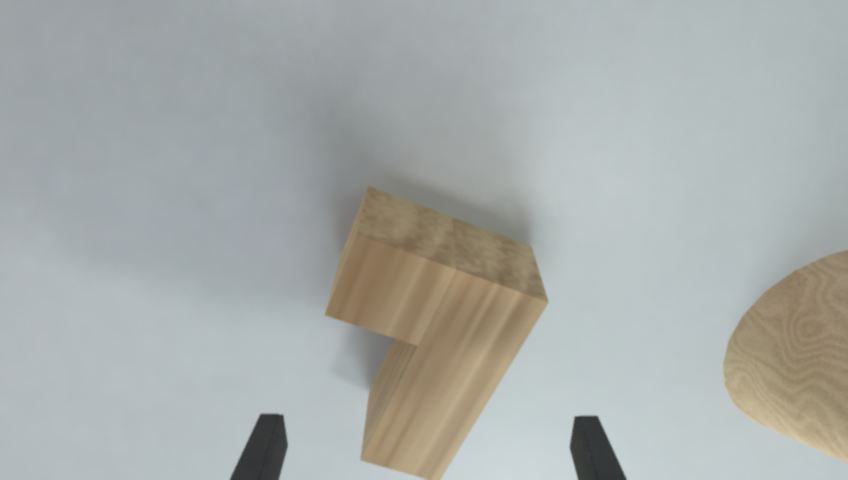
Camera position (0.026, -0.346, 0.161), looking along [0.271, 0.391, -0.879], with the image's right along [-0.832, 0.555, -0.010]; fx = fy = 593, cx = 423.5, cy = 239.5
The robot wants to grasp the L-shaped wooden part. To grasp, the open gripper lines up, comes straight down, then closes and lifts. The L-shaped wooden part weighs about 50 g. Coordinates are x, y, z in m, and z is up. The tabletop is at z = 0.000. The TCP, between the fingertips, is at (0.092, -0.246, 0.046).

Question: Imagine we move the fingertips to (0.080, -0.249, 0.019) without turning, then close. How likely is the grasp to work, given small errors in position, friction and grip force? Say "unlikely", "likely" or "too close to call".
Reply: likely

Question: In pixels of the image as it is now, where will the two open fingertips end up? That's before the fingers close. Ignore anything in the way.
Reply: (329, 337) and (583, 339)

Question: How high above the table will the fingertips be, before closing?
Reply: 0.019 m

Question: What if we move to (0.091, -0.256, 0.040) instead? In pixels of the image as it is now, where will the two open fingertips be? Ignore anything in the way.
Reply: (269, 388) and (552, 390)
